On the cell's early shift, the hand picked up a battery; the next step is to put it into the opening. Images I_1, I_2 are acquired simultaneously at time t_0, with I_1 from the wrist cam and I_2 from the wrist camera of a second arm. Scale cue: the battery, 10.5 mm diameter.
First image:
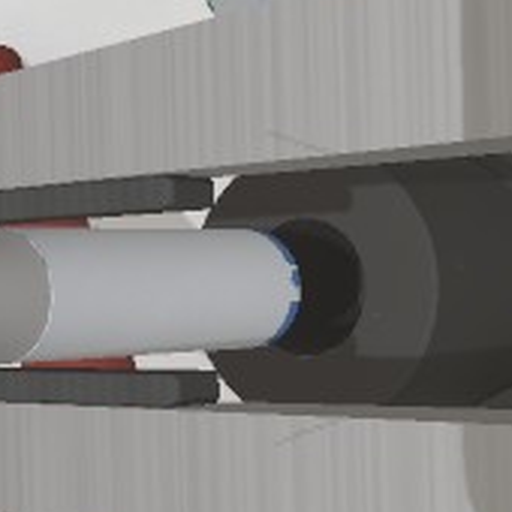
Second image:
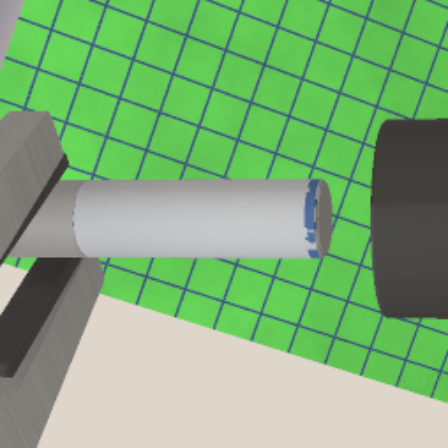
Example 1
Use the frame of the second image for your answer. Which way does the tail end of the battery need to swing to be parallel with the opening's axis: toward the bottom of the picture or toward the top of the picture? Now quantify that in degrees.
0°
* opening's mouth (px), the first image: (304,287)
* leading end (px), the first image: (251,288)
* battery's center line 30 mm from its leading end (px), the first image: (19,295)
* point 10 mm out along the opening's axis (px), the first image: (238,288)
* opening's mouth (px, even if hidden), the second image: (386,218)
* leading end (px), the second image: (325,218)
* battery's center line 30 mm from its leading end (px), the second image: (106,218)
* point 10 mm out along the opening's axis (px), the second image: (311,218)
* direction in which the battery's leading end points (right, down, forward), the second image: [1.00, 0.00, -0.10]
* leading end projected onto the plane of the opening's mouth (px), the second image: (386,218)
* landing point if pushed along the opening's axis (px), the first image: (304,287)
